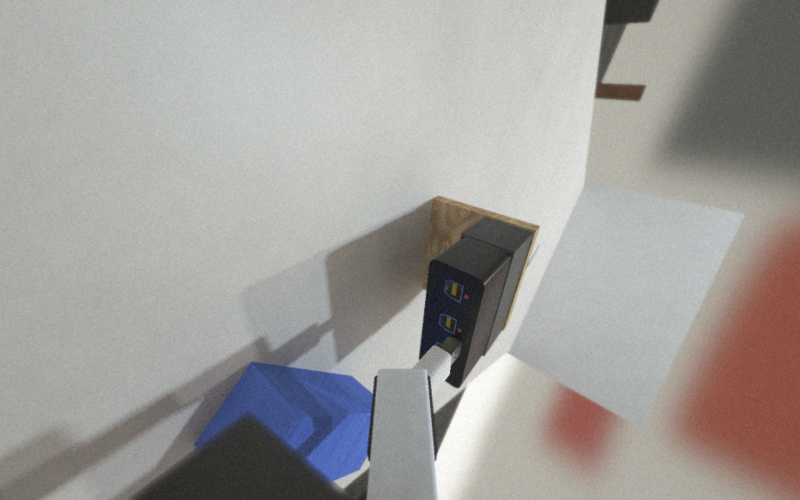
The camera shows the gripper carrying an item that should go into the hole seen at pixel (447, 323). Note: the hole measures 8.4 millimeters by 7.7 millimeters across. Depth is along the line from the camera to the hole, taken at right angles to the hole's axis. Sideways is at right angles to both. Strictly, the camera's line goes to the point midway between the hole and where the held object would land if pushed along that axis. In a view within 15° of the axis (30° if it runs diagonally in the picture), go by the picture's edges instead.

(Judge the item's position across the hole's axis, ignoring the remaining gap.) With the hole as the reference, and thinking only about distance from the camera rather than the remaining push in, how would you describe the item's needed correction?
Closer to the camera

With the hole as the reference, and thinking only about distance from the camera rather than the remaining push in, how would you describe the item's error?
Further from the camera than the target

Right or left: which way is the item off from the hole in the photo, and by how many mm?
Right, 8.9 mm

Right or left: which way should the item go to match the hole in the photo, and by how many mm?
Left, 8.9 mm

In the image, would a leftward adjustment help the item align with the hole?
Yes
